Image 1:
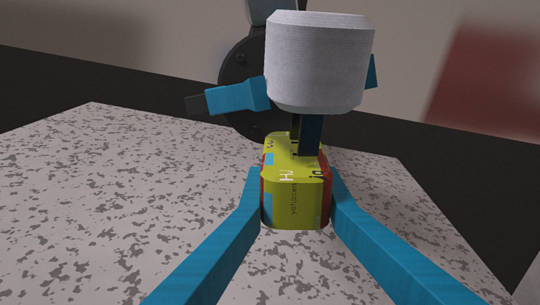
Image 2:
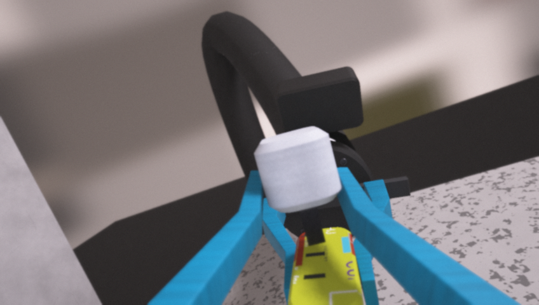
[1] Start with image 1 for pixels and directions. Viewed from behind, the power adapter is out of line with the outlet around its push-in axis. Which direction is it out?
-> Counterclockwise

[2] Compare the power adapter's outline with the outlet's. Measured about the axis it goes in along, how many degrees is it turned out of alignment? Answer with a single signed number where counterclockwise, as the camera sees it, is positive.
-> +9 degrees

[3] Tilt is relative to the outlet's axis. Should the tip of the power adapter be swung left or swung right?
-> It should be swung right.

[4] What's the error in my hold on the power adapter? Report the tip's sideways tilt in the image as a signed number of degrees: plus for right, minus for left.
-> -4°

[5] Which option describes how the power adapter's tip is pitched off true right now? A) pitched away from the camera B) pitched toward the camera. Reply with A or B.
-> A

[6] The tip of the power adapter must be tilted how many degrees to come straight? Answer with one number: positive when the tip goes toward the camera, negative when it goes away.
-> +5°

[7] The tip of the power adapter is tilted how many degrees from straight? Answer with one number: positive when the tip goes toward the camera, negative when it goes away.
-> -5°

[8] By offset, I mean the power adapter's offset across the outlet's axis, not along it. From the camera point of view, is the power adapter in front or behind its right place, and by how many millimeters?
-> In front, 11.3 mm

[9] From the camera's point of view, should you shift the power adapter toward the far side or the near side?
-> The far side

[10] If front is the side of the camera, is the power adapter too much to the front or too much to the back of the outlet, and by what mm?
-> Too much to the front, 11.3 mm.
